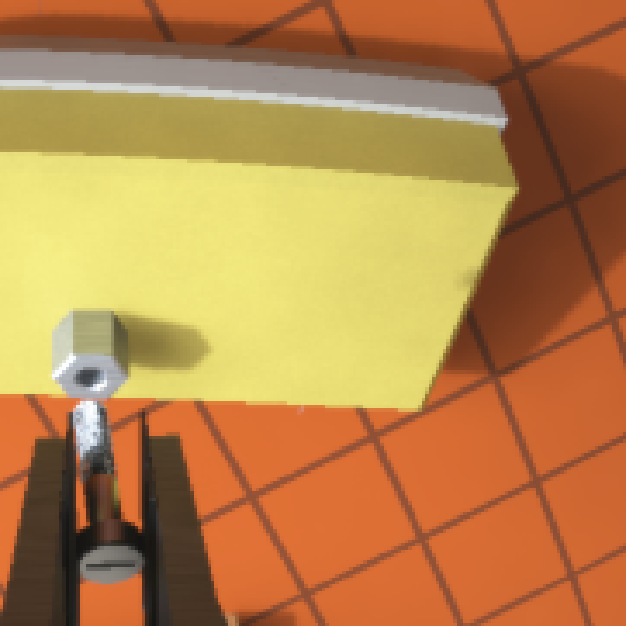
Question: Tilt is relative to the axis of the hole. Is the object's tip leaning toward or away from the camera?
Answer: It's leaning away from the camera.
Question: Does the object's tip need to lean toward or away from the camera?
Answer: It needs to lean toward the camera.
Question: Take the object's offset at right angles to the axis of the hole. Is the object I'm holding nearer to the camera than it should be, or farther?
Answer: It's nearer than it should be.
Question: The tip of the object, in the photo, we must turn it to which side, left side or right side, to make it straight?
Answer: right
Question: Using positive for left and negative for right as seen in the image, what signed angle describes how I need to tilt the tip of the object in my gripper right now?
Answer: -5°
